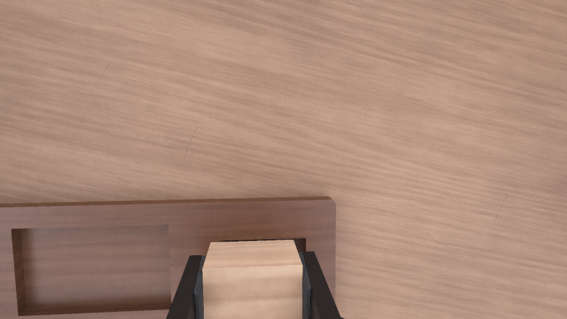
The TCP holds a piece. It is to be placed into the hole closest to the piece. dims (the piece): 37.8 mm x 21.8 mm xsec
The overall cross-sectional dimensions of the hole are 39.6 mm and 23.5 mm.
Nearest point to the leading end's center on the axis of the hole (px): (263, 264)
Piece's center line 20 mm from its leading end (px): (253, 282)
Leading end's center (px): (252, 263)
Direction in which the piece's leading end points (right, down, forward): [-0.08, -0.10, 0.99]
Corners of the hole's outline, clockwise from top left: (219, 240), (306, 238), (306, 286), (221, 290)
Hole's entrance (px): (263, 264)
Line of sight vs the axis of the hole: 21°
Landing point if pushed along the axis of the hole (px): (252, 263)
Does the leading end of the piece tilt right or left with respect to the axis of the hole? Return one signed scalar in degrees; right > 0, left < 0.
0
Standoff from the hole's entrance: 0 mm
